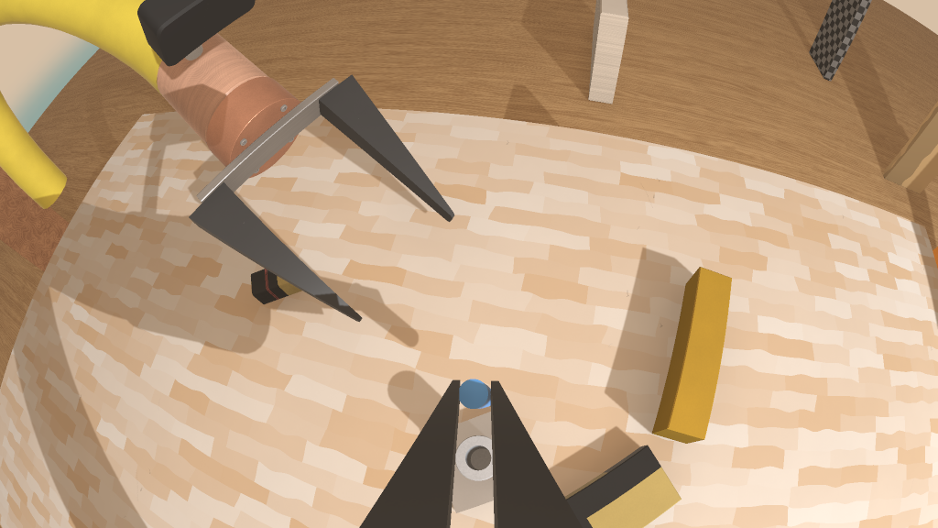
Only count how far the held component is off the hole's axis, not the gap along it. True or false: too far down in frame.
False
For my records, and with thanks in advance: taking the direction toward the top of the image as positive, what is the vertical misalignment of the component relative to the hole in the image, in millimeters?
+29.5 mm
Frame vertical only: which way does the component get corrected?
Toward the bottom
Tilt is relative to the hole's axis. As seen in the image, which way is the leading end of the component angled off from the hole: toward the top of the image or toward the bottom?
top
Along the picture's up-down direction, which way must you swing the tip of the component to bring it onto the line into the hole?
Downward
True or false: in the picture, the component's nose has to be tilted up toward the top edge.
False
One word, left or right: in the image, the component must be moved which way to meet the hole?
left
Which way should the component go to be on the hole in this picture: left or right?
left
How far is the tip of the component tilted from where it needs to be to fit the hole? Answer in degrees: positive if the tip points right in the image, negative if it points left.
+6°
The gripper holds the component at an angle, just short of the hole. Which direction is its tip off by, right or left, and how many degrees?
Right, 6 degrees
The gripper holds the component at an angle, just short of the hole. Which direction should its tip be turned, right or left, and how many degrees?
Left, 6 degrees
